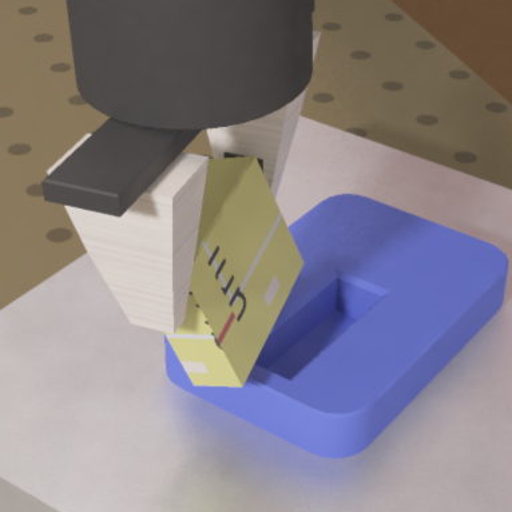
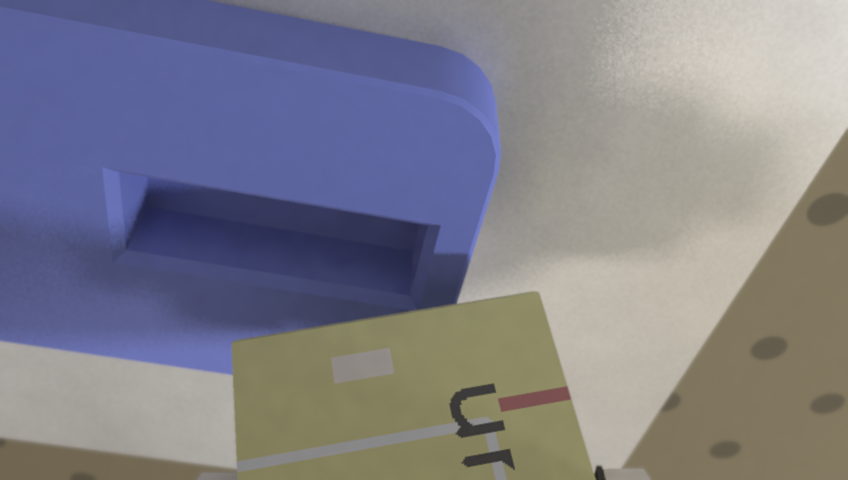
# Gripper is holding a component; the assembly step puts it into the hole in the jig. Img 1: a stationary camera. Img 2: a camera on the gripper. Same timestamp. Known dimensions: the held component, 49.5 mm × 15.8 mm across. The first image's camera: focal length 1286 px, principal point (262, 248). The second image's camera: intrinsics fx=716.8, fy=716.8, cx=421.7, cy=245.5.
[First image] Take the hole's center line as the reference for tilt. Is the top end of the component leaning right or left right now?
Left

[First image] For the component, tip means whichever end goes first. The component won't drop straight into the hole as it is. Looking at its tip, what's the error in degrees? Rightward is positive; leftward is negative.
+21°

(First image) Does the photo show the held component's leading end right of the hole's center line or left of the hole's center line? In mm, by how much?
Left, 18.5 mm

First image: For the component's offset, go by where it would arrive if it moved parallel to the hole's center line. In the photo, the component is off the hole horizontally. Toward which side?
The left side

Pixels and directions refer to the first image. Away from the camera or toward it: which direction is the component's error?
Toward the camera.

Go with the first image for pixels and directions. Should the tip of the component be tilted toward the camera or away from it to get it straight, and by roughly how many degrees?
Toward the camera, 4°

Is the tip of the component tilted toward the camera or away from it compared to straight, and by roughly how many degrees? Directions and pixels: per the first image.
Away from the camera, 4°

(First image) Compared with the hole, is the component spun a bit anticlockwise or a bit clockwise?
anticlockwise

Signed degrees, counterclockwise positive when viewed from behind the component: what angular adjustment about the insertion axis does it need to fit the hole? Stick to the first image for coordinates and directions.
-13
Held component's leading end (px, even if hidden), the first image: (251, 324)
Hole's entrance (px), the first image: (314, 321)
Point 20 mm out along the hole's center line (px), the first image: (317, 266)
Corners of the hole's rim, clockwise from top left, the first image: (242, 353), (337, 273), (382, 291), (289, 375)
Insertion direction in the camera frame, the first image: [-0.02, 0.83, 0.56]
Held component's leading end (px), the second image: (389, 333)
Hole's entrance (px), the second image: (271, 244)
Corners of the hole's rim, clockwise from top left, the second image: (114, 178), (427, 231), (409, 302), (122, 256)
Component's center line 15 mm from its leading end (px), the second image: (404, 419)
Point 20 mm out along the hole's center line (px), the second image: (245, 331)
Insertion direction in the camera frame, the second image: [0.03, -0.64, 0.77]
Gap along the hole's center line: 9.1 mm
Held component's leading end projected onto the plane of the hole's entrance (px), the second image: (393, 296)
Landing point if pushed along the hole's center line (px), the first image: (251, 348)
